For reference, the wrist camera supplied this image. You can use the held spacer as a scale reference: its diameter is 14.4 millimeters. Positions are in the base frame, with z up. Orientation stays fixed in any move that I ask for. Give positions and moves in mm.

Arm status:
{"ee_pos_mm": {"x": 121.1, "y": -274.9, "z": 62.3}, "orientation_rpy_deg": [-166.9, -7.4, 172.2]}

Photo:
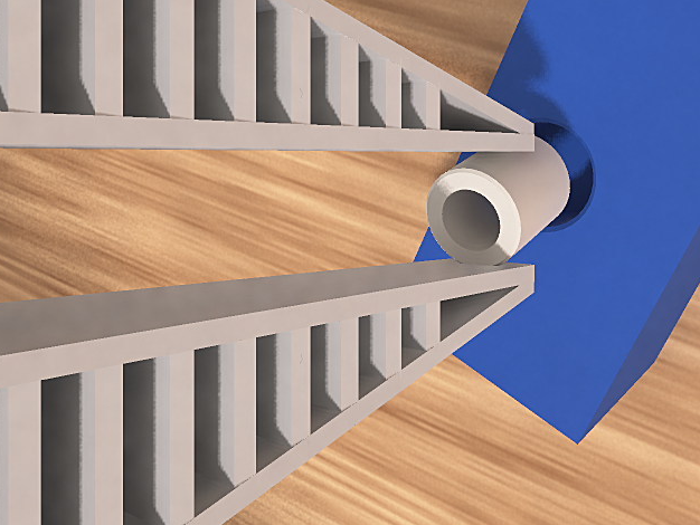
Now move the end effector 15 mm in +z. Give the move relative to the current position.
{"x": 0.0, "y": 0.0, "z": 15.0}
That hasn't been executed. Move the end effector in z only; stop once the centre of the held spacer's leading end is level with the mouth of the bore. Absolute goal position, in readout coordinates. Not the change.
{"x": 121.1, "y": -274.9, "z": 51.0}
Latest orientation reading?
[-166.9, -7.4, 172.2]
